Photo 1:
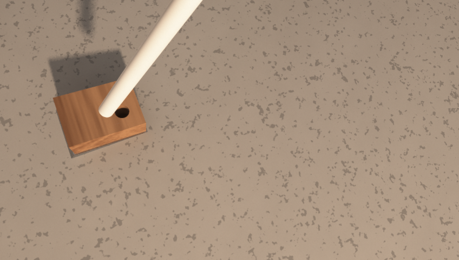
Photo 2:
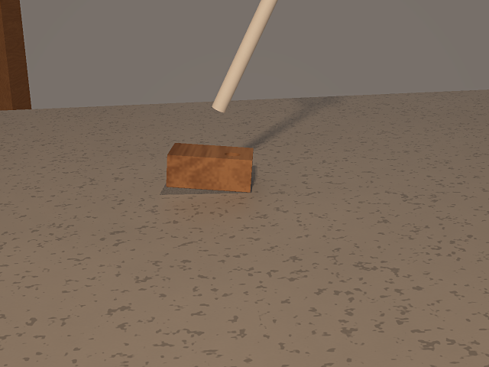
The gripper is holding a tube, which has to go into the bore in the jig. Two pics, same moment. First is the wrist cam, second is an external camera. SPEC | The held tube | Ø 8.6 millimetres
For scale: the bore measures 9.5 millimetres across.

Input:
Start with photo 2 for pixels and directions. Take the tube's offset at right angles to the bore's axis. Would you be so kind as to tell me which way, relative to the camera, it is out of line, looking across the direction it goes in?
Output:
Toward the camera
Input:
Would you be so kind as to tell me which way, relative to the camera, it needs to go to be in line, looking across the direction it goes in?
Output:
Away from the camera
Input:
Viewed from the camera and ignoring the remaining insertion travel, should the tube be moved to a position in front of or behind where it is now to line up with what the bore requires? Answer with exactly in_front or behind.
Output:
behind
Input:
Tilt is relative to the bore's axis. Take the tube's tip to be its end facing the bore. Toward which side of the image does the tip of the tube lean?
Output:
Left
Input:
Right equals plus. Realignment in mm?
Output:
10 mm
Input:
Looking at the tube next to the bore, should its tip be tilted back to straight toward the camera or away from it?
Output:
Its tip should be tilted back toward the camera.
